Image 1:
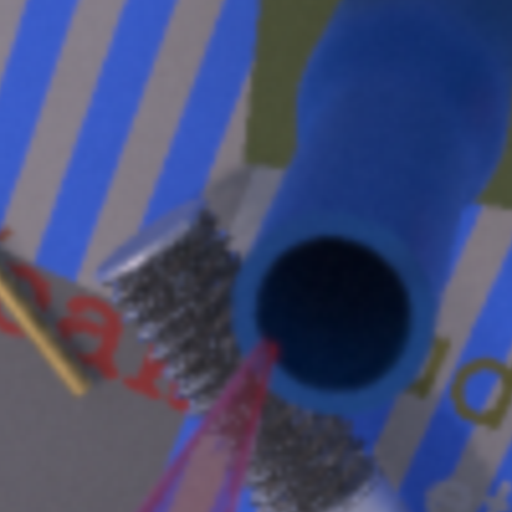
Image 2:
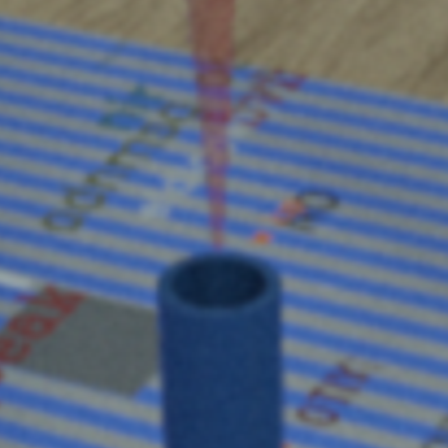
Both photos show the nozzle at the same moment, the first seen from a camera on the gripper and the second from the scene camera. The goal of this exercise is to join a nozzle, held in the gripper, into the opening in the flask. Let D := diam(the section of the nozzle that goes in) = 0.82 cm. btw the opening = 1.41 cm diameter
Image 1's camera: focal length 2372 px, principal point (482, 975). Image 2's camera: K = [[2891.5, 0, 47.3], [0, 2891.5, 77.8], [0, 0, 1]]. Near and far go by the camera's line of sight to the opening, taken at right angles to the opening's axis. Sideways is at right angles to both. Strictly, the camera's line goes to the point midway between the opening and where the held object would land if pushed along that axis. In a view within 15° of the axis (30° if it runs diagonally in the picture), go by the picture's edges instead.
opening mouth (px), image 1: (333, 315)
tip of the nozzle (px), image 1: (265, 350)
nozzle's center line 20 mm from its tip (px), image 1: (228, 430)
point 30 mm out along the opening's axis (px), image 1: (292, 433)
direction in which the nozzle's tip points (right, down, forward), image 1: [0.07, -0.54, 0.84]
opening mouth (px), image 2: (218, 283)
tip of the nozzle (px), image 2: (218, 247)
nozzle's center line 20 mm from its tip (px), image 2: (214, 123)
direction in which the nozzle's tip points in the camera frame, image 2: [0.05, 0.88, 0.47]
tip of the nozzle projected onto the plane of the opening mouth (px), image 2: (219, 301)
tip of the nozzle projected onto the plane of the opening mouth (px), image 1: (278, 317)
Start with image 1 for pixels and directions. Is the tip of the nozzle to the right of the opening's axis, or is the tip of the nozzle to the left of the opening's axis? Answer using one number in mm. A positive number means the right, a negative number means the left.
-4.4
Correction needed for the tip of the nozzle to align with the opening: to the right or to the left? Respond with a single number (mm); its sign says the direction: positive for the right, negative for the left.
4.4
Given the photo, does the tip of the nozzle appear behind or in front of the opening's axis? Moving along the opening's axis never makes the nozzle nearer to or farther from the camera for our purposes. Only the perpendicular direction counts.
behind
